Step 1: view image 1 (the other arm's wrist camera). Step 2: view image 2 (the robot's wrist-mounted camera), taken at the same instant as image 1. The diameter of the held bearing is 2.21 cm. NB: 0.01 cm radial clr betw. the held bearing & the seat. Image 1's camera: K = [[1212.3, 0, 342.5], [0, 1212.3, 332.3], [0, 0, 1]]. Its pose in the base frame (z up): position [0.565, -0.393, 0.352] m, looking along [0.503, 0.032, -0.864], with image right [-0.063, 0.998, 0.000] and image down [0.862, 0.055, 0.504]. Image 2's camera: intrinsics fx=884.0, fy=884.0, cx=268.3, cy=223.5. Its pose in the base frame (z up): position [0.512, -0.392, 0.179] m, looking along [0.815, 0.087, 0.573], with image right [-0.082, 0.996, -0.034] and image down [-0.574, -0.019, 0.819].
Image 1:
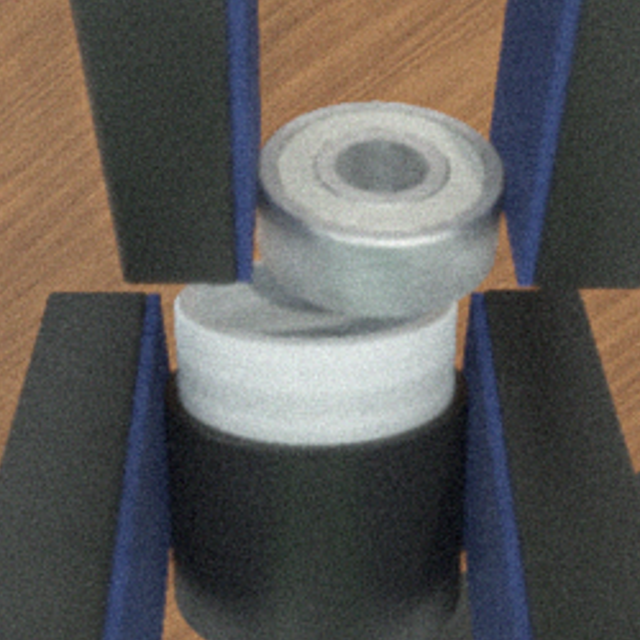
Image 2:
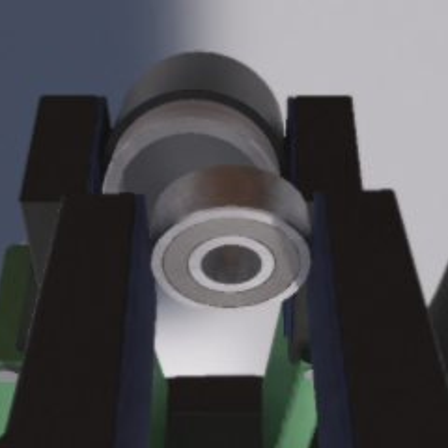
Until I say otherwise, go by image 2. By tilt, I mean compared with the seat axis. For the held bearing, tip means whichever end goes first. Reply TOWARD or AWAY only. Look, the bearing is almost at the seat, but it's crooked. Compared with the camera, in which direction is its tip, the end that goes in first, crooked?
TOWARD
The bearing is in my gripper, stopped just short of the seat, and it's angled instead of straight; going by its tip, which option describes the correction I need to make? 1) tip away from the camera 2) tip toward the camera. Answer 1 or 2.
1
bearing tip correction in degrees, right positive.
3
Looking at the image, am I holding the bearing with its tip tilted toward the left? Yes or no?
Yes
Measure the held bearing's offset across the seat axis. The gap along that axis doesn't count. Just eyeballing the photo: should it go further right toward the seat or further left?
It should go further left.
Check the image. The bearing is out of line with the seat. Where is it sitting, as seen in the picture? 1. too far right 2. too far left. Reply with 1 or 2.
1
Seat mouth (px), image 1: (315, 296)
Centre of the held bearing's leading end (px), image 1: (377, 238)
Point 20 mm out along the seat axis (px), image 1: (314, 81)
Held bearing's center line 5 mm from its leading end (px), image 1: (379, 193)
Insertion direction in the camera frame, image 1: [0.00, 0.93, 0.36]
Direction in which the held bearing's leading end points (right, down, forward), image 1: [-0.03, 0.74, 0.67]
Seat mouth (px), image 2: (192, 204)
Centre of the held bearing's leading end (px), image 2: (230, 222)
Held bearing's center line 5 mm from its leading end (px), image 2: (231, 248)
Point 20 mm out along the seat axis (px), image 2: (184, 269)
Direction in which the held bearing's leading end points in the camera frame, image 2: [-0.04, -0.73, 0.68]
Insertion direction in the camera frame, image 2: [-0.03, -0.43, 0.90]
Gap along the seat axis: 5.7 mm
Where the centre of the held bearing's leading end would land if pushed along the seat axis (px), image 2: (231, 205)
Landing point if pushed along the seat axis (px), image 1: (376, 296)
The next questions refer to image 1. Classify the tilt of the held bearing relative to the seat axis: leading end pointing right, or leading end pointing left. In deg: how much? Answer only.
Left, 2°
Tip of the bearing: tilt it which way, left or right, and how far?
2° to the right
